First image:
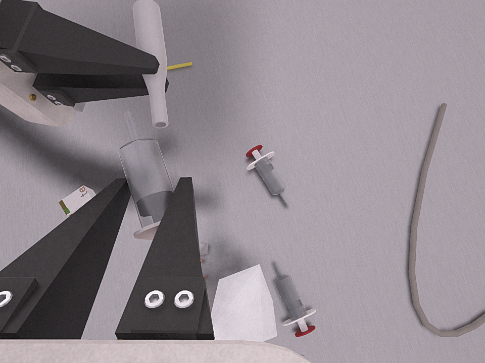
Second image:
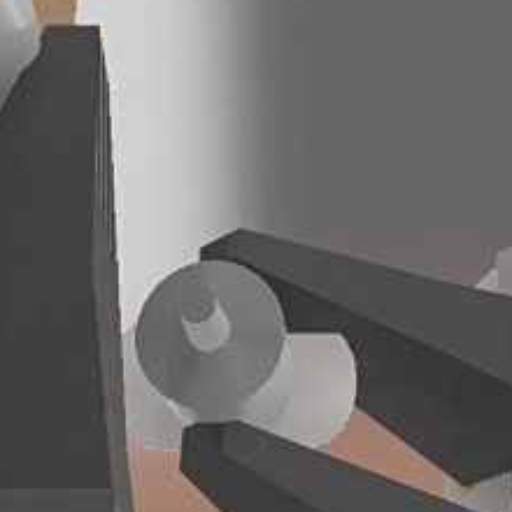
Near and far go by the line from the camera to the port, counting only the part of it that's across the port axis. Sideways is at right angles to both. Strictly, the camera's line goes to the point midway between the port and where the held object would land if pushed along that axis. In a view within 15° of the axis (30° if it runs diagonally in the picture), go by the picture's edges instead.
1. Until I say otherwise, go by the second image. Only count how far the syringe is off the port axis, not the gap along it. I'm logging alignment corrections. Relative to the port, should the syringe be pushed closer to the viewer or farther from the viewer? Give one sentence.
It should be pushed farther from the viewer.
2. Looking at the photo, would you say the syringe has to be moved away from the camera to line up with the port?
Yes
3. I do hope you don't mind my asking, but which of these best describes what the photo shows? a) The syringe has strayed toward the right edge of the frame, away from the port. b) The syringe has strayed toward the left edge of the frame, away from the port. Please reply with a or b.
a
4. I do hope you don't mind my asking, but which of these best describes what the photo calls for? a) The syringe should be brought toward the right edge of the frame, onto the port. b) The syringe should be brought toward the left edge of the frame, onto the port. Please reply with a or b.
b
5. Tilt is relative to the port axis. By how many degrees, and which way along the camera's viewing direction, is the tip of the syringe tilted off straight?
11° toward the camera
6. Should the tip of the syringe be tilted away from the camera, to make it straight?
Yes
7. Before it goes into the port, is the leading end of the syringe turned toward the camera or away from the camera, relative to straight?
toward
